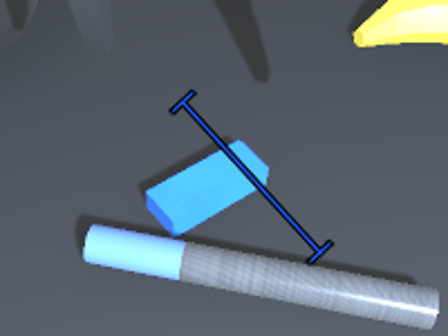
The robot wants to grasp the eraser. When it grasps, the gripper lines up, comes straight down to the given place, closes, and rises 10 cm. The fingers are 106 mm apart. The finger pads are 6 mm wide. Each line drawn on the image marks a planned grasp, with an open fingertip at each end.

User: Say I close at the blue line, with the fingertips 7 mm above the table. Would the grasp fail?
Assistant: No
